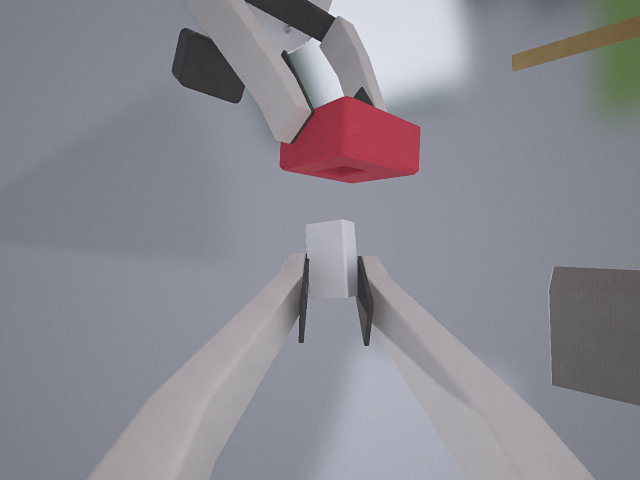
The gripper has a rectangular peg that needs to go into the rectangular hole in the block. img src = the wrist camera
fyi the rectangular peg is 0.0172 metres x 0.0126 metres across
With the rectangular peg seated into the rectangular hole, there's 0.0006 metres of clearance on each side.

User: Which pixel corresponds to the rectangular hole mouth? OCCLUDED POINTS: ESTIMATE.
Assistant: (341, 172)
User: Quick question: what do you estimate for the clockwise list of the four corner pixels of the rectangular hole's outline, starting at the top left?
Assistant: (314, 172), (344, 166), (368, 171), (338, 177)
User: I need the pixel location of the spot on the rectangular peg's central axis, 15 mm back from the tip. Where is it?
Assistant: (332, 260)
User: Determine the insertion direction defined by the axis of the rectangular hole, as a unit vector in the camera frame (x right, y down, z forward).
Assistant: [0.04, -1.00, -0.01]
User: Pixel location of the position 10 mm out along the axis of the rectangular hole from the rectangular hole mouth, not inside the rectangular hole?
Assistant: (340, 195)
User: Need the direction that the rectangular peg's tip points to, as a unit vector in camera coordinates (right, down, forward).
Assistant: [-0.06, -0.99, 0.11]
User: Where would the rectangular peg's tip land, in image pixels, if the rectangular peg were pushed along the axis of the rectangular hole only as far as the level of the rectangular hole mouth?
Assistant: (332, 170)
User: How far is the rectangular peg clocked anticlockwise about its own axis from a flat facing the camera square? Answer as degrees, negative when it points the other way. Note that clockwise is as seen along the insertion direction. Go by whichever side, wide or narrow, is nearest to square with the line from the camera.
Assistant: 26
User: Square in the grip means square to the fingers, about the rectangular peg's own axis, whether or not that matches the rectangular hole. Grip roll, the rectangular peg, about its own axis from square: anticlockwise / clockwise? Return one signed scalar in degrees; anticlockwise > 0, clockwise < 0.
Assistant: 29
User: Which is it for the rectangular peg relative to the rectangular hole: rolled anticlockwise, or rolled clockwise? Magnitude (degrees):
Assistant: 22 deg clockwise
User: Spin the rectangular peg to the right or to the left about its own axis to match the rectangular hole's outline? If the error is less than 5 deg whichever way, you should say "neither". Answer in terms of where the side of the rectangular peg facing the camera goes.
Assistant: Left
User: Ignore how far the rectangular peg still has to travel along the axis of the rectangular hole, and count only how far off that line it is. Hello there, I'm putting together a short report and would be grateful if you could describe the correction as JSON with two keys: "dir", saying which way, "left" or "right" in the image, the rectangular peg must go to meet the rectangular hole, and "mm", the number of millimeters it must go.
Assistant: {"dir": "right", "mm": 3.8}
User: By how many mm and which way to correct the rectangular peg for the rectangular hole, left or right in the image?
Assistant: 3.8 mm right
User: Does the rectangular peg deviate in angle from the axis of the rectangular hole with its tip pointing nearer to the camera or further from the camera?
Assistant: Further
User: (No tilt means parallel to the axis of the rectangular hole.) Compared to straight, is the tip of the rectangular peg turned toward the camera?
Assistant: No
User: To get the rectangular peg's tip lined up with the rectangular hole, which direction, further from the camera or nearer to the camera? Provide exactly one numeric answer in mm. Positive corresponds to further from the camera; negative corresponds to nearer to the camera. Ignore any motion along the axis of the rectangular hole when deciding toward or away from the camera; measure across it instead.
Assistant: 2.4
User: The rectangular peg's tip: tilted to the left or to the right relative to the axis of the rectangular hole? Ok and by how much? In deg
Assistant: 6 deg left
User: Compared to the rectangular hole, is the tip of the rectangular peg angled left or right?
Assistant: Left.
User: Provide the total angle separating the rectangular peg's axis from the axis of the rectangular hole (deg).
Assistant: 9
